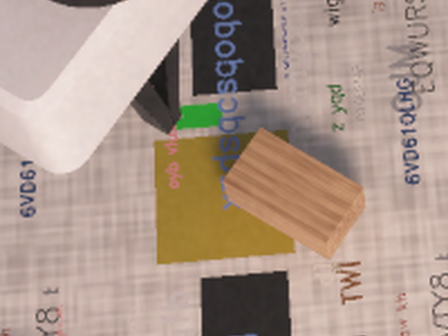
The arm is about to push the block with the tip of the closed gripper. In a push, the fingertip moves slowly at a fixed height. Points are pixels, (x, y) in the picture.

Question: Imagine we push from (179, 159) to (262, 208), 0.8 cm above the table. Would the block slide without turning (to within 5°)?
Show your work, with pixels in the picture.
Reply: In the picture, it goes mostly right.
The center of mass is at (295, 193).
The push's line passes below the center of mass.
Pushing right, below the center of mass, turns it counterclockwise.
Answer: No.
